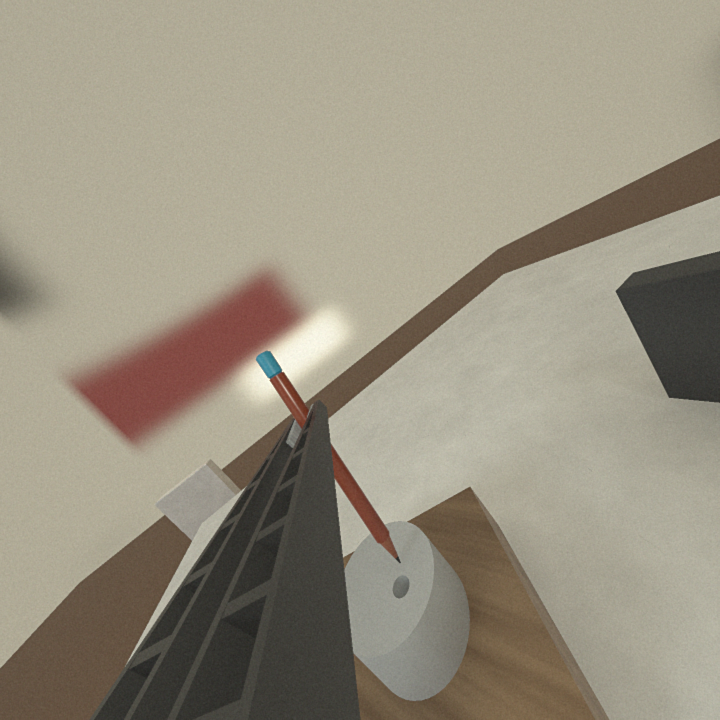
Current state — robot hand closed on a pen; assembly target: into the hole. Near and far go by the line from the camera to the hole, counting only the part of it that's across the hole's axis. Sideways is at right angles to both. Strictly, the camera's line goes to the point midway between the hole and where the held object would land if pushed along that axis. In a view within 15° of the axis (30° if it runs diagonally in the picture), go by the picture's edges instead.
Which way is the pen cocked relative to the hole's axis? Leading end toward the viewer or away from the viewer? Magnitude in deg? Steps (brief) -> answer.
Leading end at (400,562)
50 mm back along its center line: (345,480)
If it were straight, that would be at (339,491)
The difference has a component of 4.2 px away from the viewer
At about 1.02 px/mm, that's 4.2 / 1.02 = 4.1 mm
Its rear end leans asin(4.1 / 50) = 5° that way, so its leading end points toward the viewer
Answer: toward, 5°
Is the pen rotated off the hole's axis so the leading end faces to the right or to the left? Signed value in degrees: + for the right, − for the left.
-7
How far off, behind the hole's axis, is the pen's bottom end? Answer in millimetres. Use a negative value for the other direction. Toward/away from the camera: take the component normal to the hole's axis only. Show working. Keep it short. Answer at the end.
Leading end at (400,562), hole at (401,586)
Gap along the axis ≈ 0.2 mm
Pushed straight in, it lands at (400,562)
Its miss has a component of 14.2 px away from the viewer
Scale that way ≈ 1.76 px/mm
Offset = 14.2 / 1.76 = 8.1 mm
Answer: 8.1
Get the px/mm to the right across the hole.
2.5
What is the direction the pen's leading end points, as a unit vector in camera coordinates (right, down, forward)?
[0.54, 0.84, 0.05]
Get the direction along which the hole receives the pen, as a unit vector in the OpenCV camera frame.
[0.59, 0.79, 0.18]
